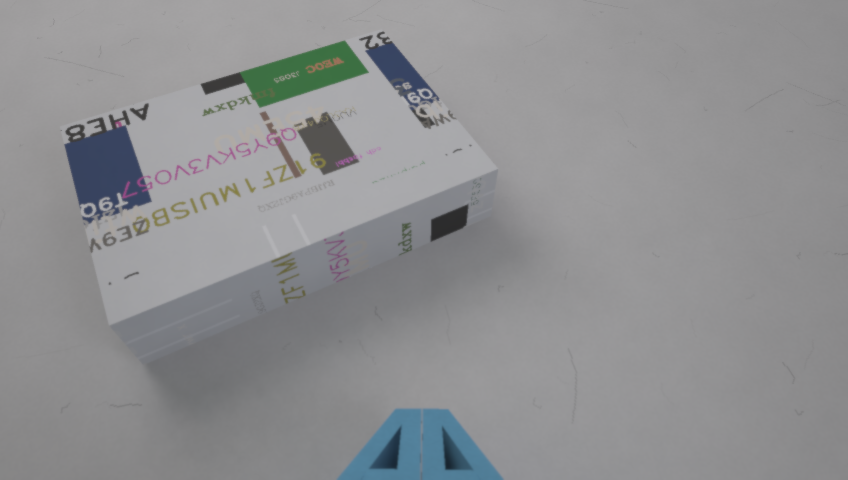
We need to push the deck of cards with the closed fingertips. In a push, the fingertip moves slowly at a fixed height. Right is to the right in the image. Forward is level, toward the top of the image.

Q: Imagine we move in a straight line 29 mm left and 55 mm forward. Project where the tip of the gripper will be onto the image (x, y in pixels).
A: [299, 213]

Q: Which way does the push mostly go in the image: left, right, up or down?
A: up

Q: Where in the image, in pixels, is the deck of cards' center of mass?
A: [280, 172]

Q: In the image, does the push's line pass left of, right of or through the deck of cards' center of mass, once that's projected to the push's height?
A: Through it

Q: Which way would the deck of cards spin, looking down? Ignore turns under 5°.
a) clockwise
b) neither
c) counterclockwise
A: b

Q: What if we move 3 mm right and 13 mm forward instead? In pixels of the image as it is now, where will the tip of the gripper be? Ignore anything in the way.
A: [435, 387]

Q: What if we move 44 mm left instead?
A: [176, 454]

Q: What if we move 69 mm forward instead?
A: [422, 171]
